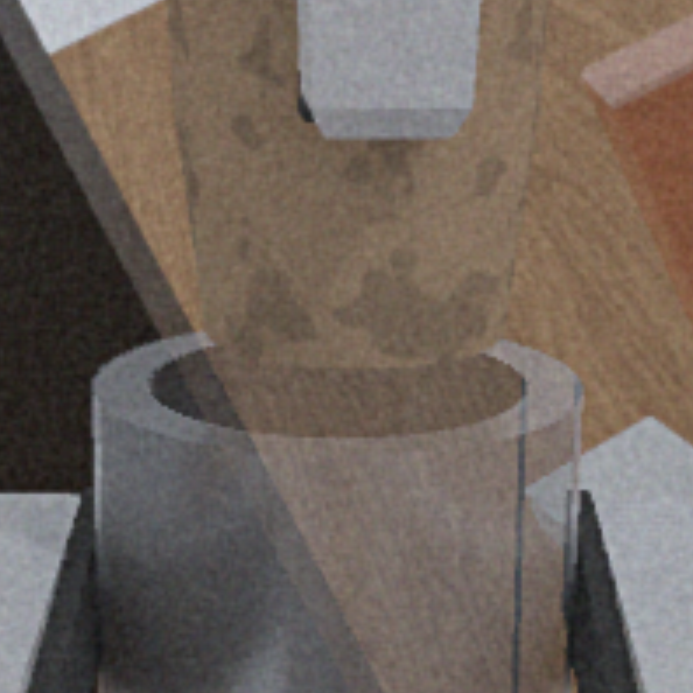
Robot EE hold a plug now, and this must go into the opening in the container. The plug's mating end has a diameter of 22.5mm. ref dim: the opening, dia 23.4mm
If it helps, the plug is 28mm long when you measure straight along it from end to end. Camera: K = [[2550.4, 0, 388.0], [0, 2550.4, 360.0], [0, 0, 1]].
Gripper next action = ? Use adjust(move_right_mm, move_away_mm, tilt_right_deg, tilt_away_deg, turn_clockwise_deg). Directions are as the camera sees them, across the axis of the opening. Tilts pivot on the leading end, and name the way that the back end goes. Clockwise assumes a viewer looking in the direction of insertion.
adjust(-1.0, -2.2, 0, 0, 0)
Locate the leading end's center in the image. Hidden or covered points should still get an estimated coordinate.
[354, 328]
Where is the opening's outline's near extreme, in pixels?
[337, 438]
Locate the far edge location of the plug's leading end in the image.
[354, 292]
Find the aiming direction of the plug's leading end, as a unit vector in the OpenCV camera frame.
[-0.01, 0.96, 0.27]
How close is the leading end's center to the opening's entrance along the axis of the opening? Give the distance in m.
0.003 m
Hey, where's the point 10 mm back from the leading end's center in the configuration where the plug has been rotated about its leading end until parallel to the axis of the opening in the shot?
[356, 171]
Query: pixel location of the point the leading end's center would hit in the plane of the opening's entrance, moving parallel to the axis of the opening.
[354, 372]
